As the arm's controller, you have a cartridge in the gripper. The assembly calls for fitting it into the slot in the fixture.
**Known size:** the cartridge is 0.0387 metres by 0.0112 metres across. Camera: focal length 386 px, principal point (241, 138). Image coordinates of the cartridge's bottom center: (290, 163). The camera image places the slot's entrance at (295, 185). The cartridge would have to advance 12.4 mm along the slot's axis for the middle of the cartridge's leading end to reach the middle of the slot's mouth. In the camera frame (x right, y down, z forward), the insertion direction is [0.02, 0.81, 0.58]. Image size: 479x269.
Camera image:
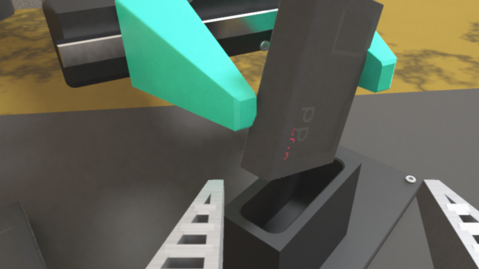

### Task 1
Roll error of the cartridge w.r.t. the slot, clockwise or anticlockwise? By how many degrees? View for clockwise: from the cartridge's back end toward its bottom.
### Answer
4° clockwise
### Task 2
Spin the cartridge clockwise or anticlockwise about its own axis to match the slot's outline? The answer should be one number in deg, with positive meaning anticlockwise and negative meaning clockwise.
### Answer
+4
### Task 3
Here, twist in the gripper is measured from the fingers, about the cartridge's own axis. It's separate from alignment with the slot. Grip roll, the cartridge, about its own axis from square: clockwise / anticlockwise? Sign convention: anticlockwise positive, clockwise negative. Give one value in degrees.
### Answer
+23
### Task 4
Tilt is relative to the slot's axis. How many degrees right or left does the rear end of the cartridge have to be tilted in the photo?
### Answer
11° left.
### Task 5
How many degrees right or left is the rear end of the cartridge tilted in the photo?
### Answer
11° right.
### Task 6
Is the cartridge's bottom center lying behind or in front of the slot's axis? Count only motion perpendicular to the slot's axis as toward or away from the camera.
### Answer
In front
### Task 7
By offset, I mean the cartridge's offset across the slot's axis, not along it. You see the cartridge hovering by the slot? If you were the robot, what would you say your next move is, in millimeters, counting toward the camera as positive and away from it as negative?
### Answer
-3.7 mm
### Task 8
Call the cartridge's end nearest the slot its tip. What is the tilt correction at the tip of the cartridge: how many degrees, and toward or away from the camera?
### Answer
19° away from the camera
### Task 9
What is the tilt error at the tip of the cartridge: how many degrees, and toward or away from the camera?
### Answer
19° toward the camera
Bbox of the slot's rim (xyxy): [235, 146, 347, 236]
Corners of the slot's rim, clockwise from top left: (235, 210), (309, 146), (347, 163), (276, 236)
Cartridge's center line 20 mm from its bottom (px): (307, 103)
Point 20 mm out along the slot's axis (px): (299, 138)
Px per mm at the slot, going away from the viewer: 2.0
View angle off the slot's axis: 48°
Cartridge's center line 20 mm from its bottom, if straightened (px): (294, 109)
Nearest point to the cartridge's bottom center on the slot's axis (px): (297, 157)
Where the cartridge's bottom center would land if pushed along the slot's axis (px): (288, 192)
